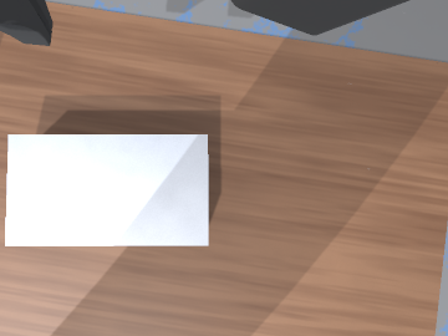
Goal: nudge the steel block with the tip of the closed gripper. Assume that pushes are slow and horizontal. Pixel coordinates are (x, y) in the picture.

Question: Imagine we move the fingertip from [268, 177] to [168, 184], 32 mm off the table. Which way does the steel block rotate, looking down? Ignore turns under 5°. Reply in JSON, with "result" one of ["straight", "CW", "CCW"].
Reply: {"result": "straight"}
